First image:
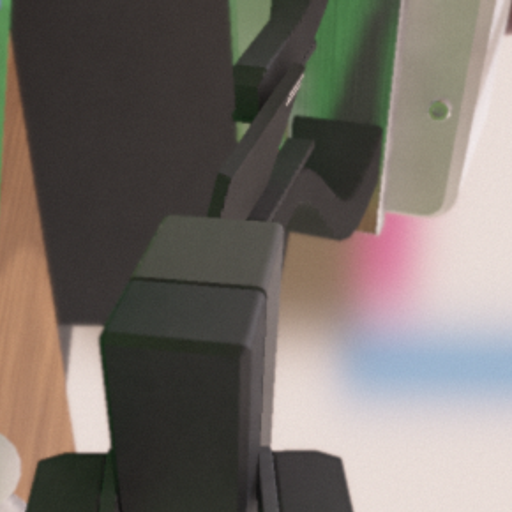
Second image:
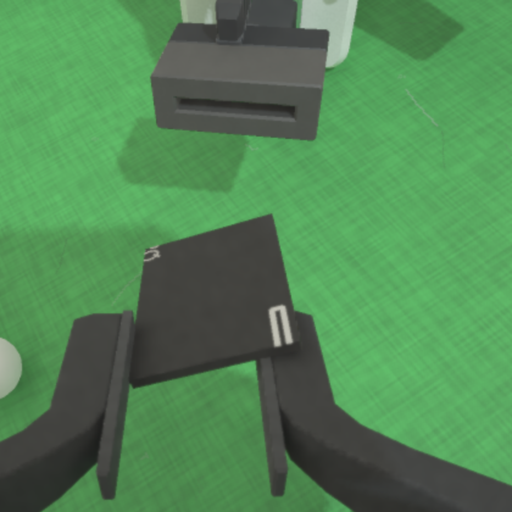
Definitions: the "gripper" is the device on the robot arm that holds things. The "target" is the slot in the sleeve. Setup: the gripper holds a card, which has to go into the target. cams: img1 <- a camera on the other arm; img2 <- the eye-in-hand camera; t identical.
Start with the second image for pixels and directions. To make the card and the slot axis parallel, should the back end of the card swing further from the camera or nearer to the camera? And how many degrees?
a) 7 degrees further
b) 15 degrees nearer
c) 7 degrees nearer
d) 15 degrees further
d
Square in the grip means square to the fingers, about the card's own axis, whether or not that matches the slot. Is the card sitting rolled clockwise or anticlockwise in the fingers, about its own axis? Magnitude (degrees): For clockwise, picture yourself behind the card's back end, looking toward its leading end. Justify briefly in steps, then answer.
Across its leading end, its midline runs from [147, 252] to [273, 217]
Square in the fingers, that would run from [142, 236] to [275, 234]
So it's rolled about 17° anticlockwise
Answer: 17 degrees anticlockwise
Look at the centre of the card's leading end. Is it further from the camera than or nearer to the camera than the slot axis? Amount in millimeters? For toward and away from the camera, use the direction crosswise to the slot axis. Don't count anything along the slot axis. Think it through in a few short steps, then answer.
The second image: leading end at [209, 235], slot at [234, 109]
The first image: leading end at [207, 240], slot at [222, 357]
Let g be the gap along the axis, d the offset away from the second image's camera, and s the offset to the right in the second image
s ≈ 2.2 mm
In the second image it looks 22.0 mm out along the axis: 0.55 g + 0.83 d - 0.01 s = 22.0
In the first image it looks 15.8 mm out along the axis: 0.58 g - 0.39 d + 0.72 s = 15.8
Solving: g = 29.3 mm, d = 7.1 mm
Answer: 7.1 mm further
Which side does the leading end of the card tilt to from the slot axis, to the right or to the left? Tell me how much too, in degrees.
9 degrees left
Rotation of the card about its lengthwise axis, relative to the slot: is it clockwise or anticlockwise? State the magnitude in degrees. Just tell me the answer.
17 degrees anticlockwise
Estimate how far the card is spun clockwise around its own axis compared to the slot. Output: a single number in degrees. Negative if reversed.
-17
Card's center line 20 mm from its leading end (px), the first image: [255, 166]
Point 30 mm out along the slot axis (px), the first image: [257, 244]
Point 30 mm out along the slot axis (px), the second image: [204, 207]
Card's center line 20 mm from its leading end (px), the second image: [211, 307]
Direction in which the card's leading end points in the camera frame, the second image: [-0.01, -0.62, 0.78]
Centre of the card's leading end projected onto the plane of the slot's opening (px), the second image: [235, 139]
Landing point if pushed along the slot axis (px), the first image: [160, 348]
